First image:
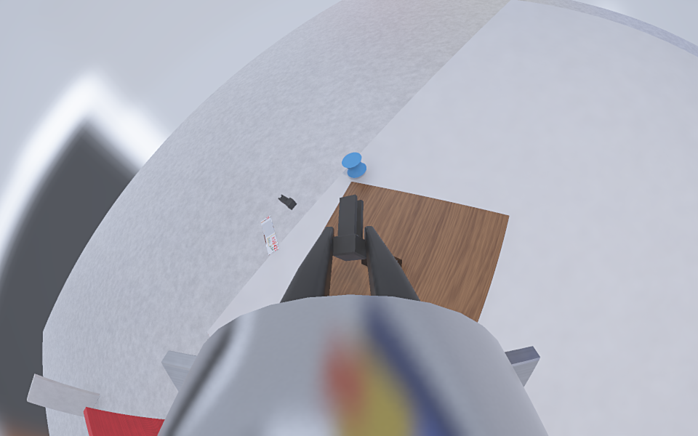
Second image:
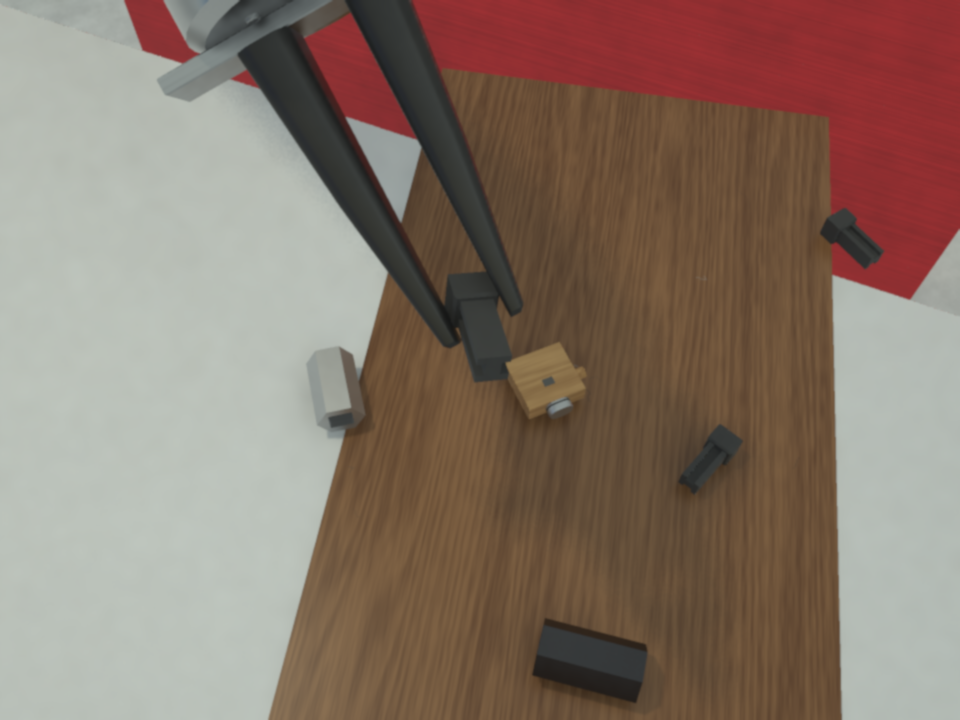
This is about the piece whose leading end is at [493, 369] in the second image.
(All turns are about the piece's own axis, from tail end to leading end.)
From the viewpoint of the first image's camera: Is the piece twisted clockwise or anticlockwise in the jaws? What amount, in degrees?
29° anticlockwise
